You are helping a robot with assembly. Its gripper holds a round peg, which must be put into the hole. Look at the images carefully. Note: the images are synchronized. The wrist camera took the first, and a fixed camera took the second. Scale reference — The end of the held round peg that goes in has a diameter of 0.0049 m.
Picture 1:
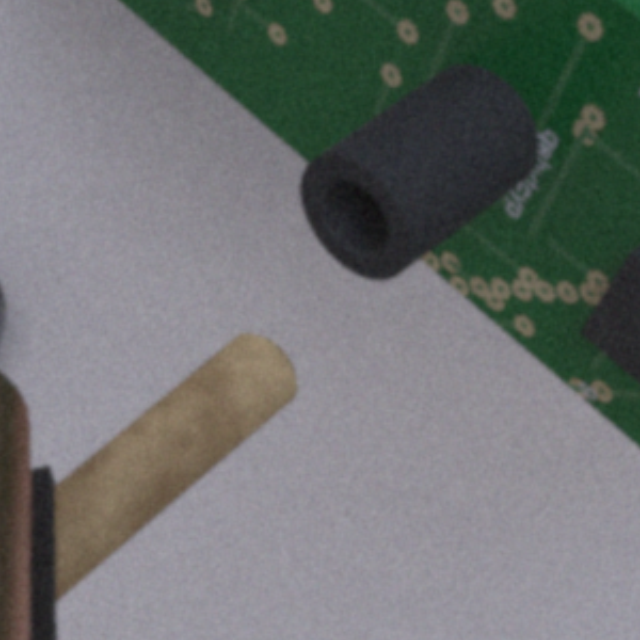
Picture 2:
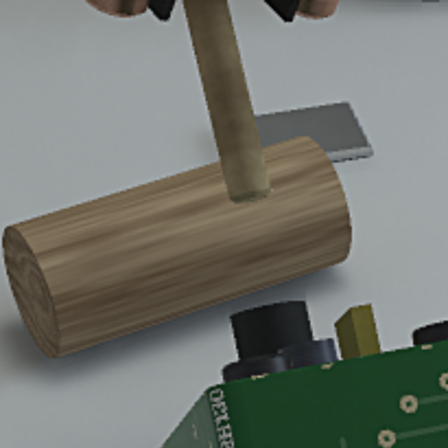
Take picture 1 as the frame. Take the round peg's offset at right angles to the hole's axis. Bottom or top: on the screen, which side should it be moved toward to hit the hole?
top
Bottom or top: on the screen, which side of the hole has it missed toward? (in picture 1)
bottom
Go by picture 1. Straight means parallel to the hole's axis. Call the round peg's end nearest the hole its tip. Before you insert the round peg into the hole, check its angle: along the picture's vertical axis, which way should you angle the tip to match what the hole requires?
Down
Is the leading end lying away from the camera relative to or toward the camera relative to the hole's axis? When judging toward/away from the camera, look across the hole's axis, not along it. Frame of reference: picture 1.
Toward
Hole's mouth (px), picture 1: [353, 218]
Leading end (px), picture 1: [271, 362]
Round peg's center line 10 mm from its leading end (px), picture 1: [153, 461]
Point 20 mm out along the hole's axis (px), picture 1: [120, 387]
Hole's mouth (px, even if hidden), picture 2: [267, 309]
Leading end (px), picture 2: [251, 199]
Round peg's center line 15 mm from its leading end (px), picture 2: [220, 68]
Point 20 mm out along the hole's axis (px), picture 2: [231, 137]
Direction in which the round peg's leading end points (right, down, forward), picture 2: [0.22, 0.97, 0.09]
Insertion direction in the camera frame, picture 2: [0.21, 0.98, 0.05]
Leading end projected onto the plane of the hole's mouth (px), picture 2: [273, 303]
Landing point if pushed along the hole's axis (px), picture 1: [406, 261]
